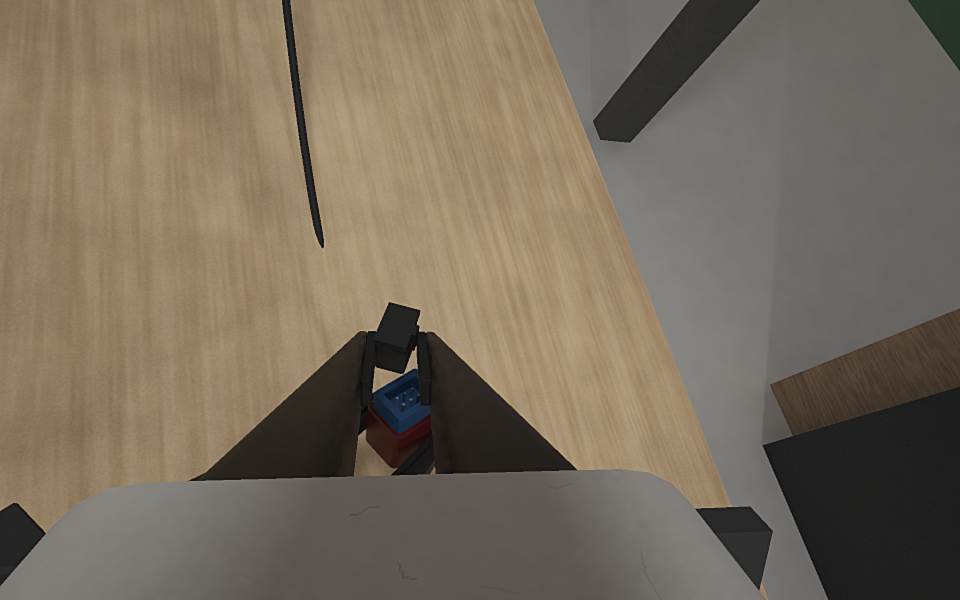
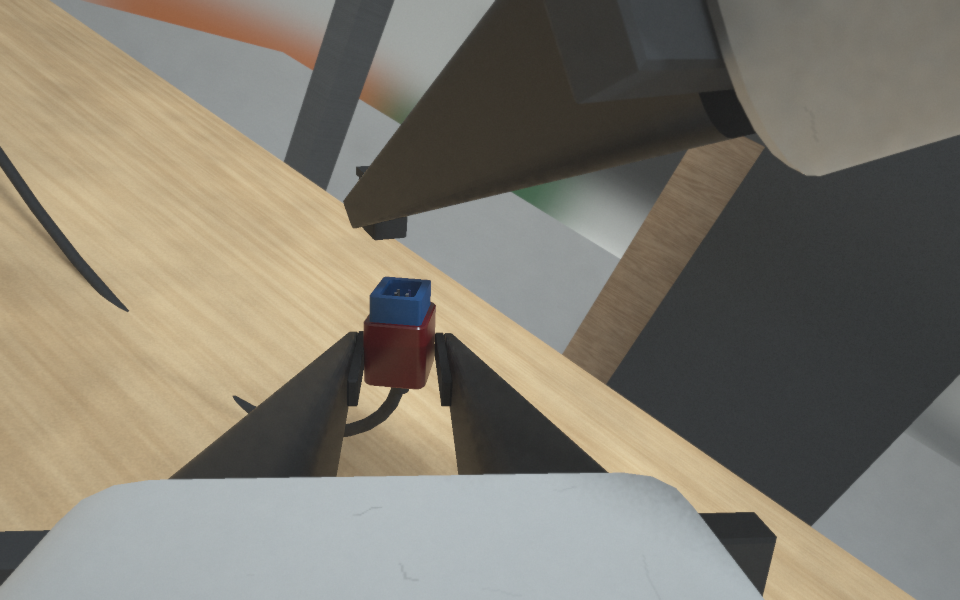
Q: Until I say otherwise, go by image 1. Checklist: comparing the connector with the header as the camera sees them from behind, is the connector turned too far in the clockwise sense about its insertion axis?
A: No

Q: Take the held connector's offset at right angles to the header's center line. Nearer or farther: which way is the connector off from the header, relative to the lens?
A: Farther

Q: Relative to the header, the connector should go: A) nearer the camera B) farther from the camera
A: A

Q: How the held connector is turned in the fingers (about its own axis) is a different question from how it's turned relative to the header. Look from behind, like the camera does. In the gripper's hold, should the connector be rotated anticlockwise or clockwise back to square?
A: It should be rotated anticlockwise by 17 degrees.

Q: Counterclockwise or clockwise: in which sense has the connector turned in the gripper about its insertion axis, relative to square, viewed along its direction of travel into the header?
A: Clockwise

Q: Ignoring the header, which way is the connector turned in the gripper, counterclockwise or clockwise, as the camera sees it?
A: It's turned clockwise in the gripper.

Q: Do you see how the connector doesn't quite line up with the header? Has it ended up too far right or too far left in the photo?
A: It's ended up too far left.

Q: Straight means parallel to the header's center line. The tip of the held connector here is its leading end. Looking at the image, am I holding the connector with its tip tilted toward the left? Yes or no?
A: No

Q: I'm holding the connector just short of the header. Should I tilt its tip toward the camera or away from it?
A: Toward the camera.

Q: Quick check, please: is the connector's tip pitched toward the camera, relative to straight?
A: No
